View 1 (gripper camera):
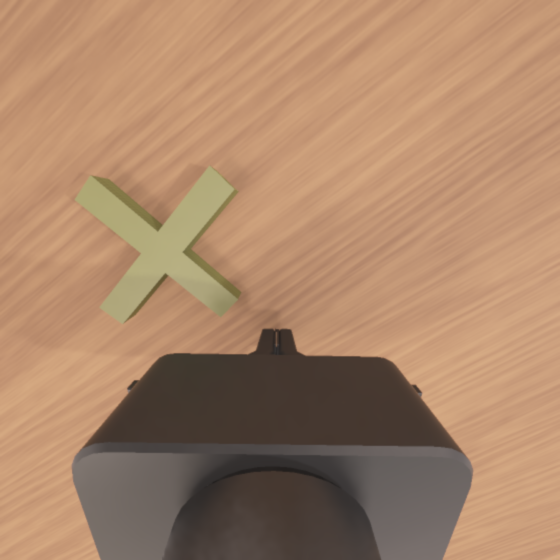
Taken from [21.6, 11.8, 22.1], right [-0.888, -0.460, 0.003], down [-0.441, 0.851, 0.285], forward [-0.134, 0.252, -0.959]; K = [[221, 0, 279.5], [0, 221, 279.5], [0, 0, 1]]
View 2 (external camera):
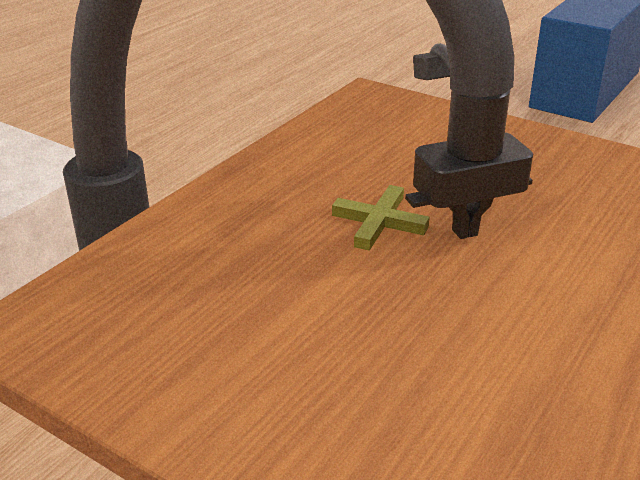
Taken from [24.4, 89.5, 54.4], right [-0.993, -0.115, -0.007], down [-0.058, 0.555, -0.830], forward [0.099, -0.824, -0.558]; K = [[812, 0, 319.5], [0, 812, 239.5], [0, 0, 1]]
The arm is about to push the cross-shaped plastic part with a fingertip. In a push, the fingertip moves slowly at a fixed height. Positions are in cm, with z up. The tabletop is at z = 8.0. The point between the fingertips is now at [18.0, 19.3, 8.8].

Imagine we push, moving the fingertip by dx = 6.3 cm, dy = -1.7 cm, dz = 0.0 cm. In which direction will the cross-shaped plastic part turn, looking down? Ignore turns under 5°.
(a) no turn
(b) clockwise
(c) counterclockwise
a

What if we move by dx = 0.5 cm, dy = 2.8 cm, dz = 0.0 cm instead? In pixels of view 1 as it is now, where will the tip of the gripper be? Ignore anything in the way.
[253, 369]

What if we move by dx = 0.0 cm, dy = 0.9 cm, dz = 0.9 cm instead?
[270, 359]

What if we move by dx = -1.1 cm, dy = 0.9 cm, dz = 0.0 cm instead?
[284, 358]

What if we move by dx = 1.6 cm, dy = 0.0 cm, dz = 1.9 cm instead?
[252, 348]

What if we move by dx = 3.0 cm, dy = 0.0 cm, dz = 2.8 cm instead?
[226, 348]

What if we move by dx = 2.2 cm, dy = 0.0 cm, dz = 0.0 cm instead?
[247, 328]
